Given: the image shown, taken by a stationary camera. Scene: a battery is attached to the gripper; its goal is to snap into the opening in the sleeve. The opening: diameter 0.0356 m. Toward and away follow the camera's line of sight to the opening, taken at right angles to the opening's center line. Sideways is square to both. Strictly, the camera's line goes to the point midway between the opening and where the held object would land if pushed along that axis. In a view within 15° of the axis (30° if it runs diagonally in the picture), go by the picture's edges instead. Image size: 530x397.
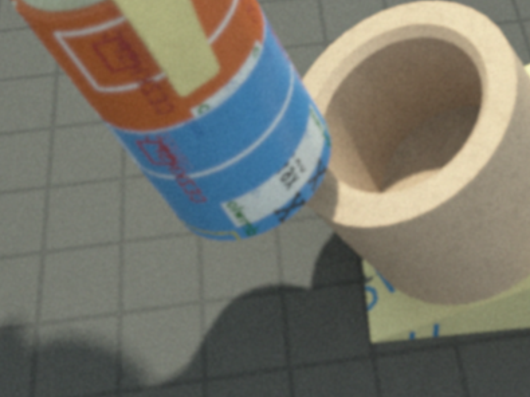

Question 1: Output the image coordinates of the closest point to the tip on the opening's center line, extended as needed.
[372, 80]
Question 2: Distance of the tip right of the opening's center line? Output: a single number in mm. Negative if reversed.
-28
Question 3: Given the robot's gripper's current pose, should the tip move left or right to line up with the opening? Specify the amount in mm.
Right, 28 mm
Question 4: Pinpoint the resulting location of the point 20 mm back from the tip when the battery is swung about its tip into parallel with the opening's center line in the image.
[193, 112]
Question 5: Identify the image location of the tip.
[251, 166]
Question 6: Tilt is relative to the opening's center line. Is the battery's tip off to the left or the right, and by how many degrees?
The left, 9°
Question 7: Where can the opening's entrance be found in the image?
[394, 106]
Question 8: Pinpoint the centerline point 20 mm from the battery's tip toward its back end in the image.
[208, 101]
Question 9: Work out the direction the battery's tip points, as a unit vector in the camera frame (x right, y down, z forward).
[0.32, 0.71, 0.63]
